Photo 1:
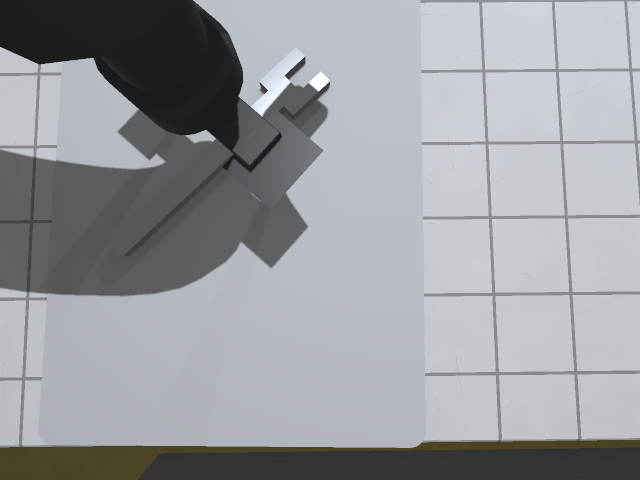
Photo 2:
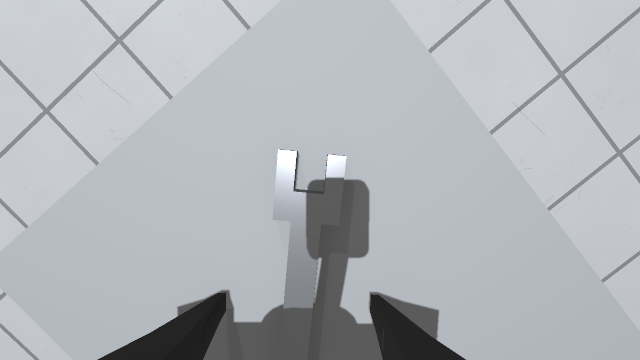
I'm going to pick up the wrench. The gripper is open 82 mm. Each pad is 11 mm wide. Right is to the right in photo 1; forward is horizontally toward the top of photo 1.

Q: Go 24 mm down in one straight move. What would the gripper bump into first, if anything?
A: The table
